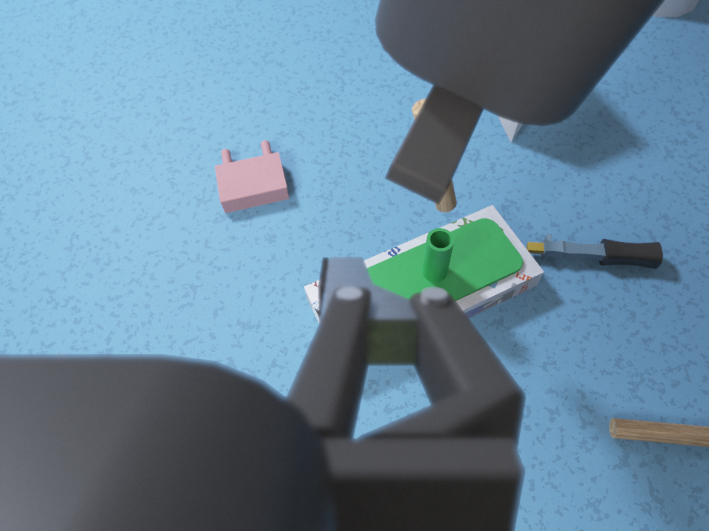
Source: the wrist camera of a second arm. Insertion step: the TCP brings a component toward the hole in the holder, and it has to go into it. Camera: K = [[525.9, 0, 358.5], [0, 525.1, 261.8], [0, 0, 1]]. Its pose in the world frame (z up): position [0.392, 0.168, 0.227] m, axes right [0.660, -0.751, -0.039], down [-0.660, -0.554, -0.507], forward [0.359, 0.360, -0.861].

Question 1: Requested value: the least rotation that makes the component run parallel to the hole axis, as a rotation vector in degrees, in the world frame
[13, 6, 0]

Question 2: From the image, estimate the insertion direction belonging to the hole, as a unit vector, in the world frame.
[0.00, 0.00, -1.00]

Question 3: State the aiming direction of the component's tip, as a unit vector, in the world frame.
[0.10, -0.23, -0.97]

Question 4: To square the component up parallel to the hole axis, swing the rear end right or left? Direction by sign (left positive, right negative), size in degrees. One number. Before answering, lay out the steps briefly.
Tip at [446, 204]
10 mm back along its center line: [442, 188]
If it were straight, that would be at [448, 189]
The difference has a component of 6.1 px left
At about 2.52 px/mm, that's 6.1 / 2.52 = 2.4 mm
Its rear end leans asin(2.4 / 10) = 14° that way, so its tip points right
So: -14

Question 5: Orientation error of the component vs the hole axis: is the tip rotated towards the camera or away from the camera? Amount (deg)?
towards, 1°

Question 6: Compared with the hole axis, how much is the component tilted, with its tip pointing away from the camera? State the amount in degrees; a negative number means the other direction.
-1
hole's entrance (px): [440, 239]
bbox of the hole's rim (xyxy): [430, 230, 450, 248]
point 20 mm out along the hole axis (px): [444, 214]
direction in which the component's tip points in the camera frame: [0.27, 0.55, 0.79]
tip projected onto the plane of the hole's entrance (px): [440, 239]
